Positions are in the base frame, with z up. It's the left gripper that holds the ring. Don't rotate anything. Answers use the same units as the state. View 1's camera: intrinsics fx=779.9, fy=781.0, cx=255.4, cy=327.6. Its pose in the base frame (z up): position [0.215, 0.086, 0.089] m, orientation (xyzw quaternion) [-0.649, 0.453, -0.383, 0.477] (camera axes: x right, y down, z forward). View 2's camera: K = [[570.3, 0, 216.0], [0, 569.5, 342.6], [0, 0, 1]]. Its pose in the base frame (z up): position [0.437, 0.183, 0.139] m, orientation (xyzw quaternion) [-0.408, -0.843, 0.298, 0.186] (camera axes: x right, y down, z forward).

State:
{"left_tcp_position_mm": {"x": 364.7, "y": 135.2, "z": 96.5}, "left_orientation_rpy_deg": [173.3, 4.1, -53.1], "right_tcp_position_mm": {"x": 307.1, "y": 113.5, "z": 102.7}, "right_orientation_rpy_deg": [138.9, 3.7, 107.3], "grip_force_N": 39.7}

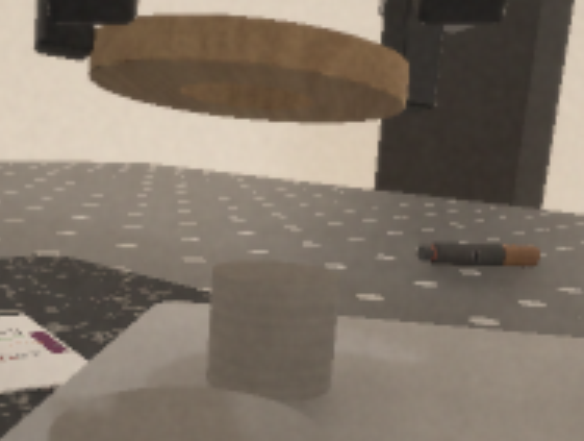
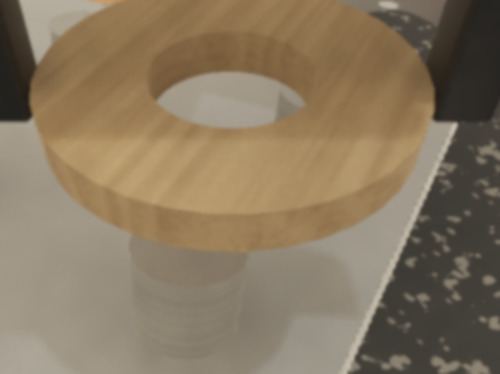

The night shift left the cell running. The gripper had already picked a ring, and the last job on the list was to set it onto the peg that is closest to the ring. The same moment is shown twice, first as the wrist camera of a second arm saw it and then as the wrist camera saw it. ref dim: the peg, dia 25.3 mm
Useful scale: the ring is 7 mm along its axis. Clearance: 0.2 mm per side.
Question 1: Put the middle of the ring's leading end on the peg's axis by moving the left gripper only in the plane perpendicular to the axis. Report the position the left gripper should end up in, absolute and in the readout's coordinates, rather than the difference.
{"x": 362.7, "y": 126.5, "z": 96.5}

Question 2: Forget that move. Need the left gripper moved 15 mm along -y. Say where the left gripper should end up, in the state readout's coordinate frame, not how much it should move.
{"x": 364.7, "y": 120.2, "z": 96.5}
